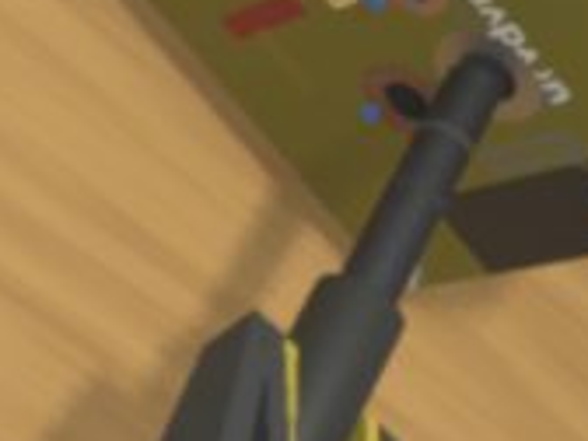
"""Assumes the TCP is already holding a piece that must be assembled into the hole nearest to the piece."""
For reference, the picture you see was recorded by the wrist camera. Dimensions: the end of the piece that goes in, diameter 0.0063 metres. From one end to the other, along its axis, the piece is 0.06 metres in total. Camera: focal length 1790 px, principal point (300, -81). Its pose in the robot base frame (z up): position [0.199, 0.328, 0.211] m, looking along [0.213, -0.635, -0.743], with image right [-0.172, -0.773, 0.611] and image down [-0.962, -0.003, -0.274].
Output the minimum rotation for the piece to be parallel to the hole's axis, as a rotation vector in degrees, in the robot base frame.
[0, 0, -6]
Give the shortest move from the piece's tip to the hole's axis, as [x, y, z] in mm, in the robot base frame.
[-0.3, -0.3, 0.8]
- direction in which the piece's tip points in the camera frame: [0.44, -0.67, 0.60]
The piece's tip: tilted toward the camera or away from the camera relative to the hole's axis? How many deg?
toward, 3.0 deg
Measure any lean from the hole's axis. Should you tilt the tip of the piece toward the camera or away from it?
away
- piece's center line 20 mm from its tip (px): (401, 224)
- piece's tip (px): (478, 77)
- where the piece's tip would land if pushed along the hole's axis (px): (479, 75)
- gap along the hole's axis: 0.4 mm
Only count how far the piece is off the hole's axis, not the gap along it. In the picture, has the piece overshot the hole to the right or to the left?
It has overshot to the left.
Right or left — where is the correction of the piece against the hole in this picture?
Right
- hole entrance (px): (487, 76)
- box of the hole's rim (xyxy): [457, 51, 517, 101]
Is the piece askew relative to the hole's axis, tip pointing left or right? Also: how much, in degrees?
left, 5.1 deg
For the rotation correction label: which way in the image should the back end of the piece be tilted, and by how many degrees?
Left, 5.1°
